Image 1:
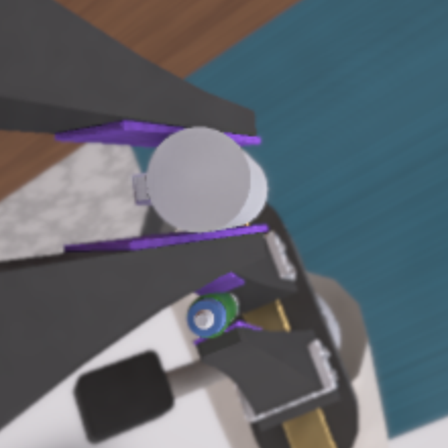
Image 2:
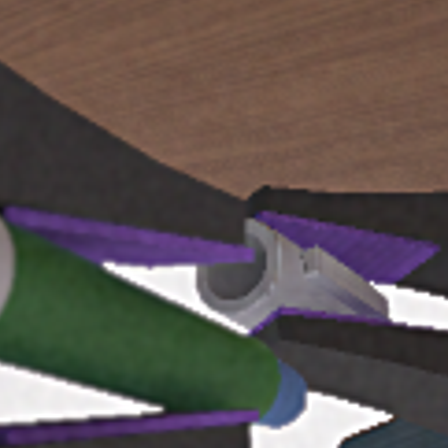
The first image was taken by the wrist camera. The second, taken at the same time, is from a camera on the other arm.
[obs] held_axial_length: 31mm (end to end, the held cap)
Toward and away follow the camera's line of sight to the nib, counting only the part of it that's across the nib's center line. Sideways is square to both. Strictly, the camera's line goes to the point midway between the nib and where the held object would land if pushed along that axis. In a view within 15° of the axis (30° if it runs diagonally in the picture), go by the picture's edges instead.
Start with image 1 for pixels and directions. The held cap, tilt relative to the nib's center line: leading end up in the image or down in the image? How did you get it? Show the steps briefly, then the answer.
Leading end at (229, 189)
30 mm back along its center line: (199, 180)
If it were straight, that would be at (219, 153)
The difference has a component of 26.2 px down in the image
At about 7.76 px/mm, that's 26.2 / 7.76 = 3.4 mm
Its rear end leans asin(3.4 / 30) = 7° that way, so its leading end points up in the image
Answer: Up
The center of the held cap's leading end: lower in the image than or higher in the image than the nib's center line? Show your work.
Leading end at (229, 189), nib at (201, 320)
Gap along the axis ≈ 10.8 mm
Pushed straight on, it lands at (232, 198)
Its miss has a component of 122.7 px up in the image
Scale that way ≈ 5.25 px/mm
Offset = 122.7 / 5.25 = 23.4 mm
Answer: Higher
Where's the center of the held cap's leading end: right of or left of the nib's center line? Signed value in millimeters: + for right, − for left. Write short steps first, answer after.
Leading end at (229, 189), nib at (201, 320)
Gap along the axis ≈ 10.8 mm
Pushed straight on, it lands at (232, 198)
Its miss has a component of 29.8 px right
Scale that way ≈ 5.24 px/mm
Offset = 29.8 / 5.24 = 5.7 mm
Answer: +5.7
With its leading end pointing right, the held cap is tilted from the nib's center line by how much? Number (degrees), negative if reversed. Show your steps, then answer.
Leading end at (229, 189)
30 mm back along its center line: (199, 180)
If it were straight, that would be at (219, 153)
The difference has a component of 19.8 px left
At about 7.89 px/mm, that's 19.8 / 7.89 = 2.5 mm
Its rear end leans asin(2.5 / 30) = 5° that way, so its leading end points right
Answer: +5
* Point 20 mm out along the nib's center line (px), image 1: (189, 328)
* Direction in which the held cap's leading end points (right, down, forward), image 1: [0.07, 0.02, 1.00]
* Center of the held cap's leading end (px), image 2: (235, 265)
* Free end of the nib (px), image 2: (298, 404)
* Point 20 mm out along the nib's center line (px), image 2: (356, 426)
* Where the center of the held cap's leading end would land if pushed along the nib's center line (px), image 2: (197, 243)
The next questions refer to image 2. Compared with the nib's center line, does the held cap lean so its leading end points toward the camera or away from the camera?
Away
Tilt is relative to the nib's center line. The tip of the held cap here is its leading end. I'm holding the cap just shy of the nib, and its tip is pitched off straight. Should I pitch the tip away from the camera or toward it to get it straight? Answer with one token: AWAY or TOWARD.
TOWARD
